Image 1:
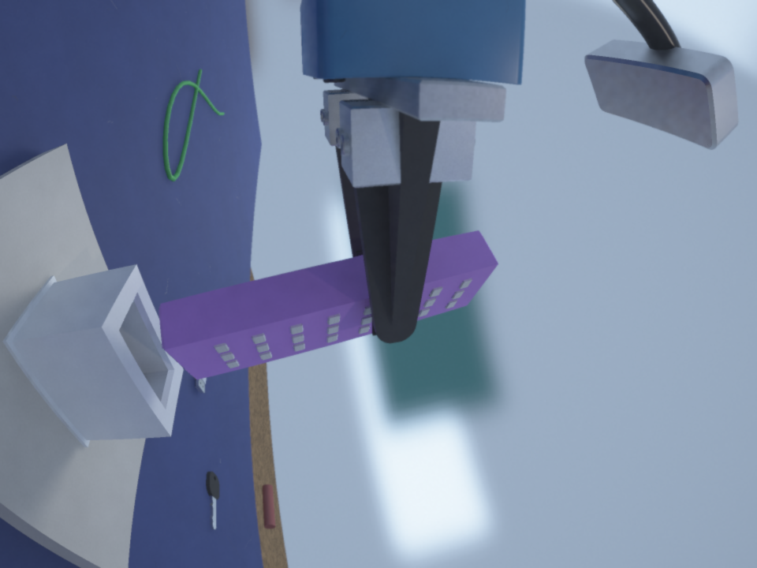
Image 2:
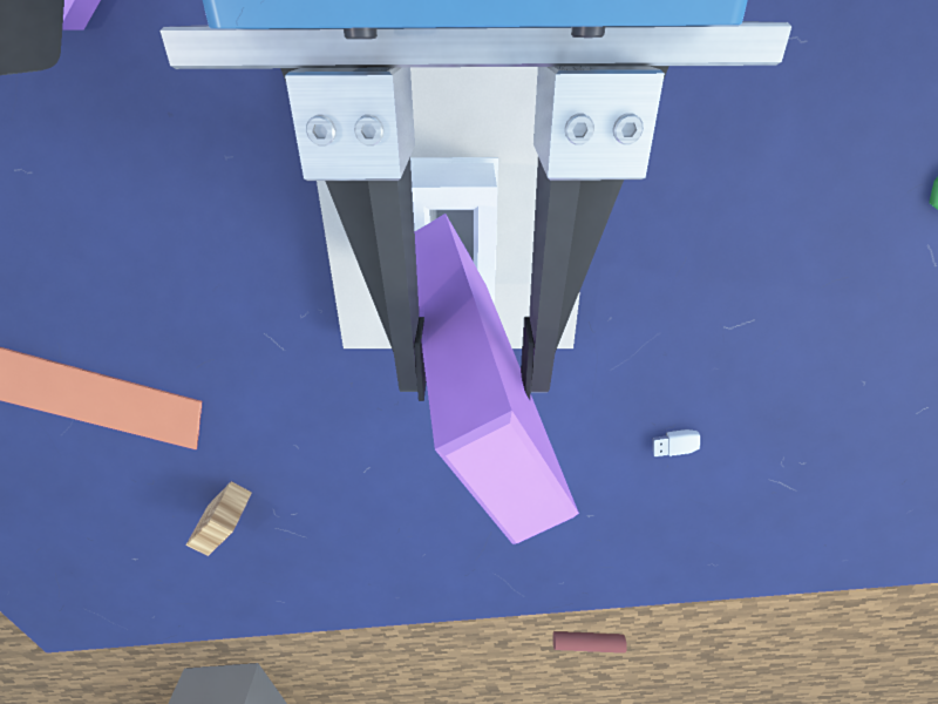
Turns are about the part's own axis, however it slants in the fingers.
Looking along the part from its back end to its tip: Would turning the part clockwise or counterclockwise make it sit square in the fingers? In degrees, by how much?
28° clockwise
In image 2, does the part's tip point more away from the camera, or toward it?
away
